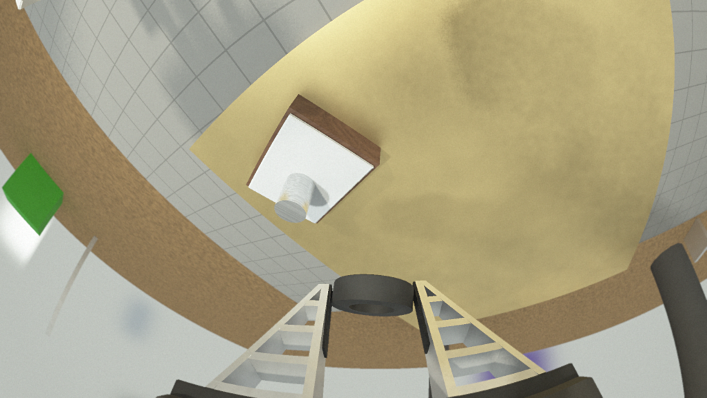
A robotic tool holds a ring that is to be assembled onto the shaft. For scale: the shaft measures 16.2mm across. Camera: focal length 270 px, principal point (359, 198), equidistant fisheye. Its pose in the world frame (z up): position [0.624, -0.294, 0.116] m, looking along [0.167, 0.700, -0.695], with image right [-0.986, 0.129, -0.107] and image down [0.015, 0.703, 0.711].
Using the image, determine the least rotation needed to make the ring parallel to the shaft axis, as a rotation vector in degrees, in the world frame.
[10, -1, 0]
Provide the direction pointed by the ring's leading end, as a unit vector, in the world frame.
[-0.02, -0.17, -0.99]
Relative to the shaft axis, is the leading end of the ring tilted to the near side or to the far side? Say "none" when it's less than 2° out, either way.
Near side
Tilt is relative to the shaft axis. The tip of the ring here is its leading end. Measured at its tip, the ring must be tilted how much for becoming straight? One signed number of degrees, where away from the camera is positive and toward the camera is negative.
+10°
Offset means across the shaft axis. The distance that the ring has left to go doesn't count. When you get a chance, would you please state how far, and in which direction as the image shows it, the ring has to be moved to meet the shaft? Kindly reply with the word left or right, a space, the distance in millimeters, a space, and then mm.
left 41.5 mm
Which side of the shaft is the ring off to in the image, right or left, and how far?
Right, 41.5 mm
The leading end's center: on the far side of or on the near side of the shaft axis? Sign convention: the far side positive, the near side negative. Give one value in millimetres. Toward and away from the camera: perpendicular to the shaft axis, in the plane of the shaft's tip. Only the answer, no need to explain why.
-10.1
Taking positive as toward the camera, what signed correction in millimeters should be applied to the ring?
-10.1 mm
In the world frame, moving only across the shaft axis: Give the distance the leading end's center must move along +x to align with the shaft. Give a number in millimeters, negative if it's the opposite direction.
42.4
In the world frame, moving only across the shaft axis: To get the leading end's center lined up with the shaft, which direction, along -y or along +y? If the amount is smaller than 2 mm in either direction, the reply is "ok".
-y
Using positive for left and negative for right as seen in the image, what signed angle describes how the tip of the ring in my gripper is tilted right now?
2°
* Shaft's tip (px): (290, 211)
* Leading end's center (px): (373, 286)
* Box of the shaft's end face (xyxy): [274, 200, 306, 222]
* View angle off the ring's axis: 74°
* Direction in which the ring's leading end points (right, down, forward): [0.10, -0.82, 0.56]
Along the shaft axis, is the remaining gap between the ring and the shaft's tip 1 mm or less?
No
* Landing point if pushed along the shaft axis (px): (379, 218)
